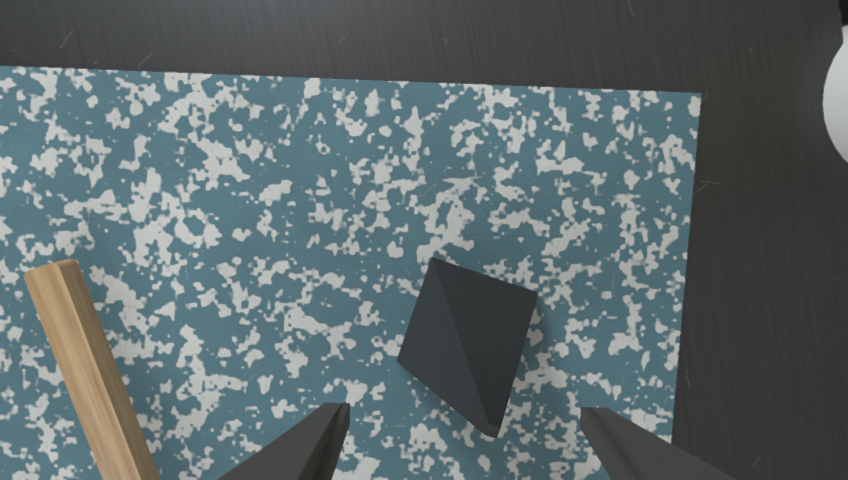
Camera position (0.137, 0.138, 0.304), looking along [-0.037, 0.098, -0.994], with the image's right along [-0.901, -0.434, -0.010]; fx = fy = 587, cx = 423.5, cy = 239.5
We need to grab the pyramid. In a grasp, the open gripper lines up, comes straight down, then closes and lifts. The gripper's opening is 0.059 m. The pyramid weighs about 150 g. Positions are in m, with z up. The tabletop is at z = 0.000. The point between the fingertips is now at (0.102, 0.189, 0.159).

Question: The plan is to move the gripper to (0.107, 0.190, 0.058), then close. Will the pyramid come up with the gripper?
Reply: No
